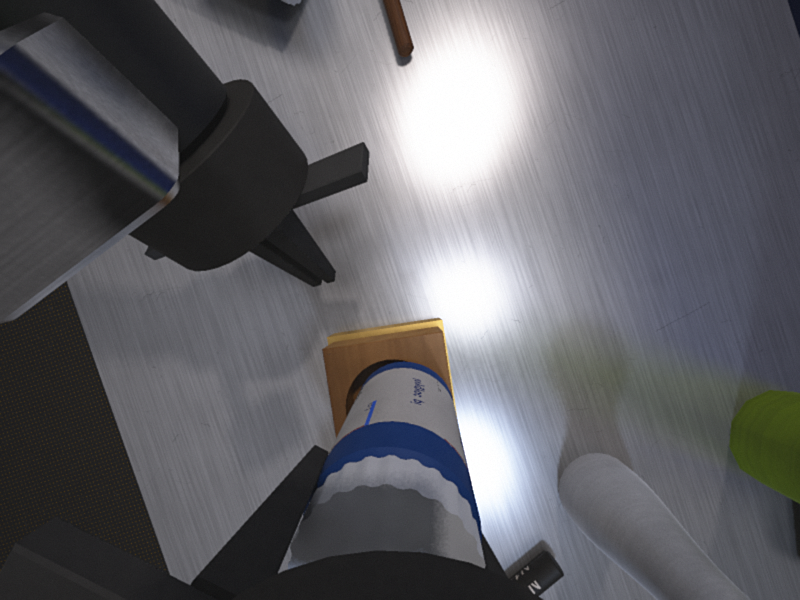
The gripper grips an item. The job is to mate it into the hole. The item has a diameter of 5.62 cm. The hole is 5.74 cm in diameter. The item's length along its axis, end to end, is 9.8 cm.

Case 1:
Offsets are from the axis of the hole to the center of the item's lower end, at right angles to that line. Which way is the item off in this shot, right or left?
It's off to the right.

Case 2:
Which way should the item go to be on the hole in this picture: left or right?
left

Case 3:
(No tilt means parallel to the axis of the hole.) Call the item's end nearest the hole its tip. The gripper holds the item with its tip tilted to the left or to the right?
The tip is tilted to the right.

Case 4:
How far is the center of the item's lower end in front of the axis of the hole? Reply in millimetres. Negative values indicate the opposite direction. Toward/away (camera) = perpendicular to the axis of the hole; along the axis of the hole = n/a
2

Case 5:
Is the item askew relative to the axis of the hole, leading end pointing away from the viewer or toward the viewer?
toward

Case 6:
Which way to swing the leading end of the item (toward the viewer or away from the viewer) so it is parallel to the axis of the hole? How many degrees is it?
away, 5.5°
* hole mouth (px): (393,407)
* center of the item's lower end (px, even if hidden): (405,407)
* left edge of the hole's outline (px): (345,403)
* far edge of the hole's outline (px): (390,454)
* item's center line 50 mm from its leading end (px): (398,461)
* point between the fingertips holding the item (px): (393,496)
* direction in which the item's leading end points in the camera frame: [0.07, -0.11, 0.99]
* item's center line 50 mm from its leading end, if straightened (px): (405,450)
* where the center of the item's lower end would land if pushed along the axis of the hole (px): (405,405)
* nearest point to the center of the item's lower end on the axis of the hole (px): (393,408)
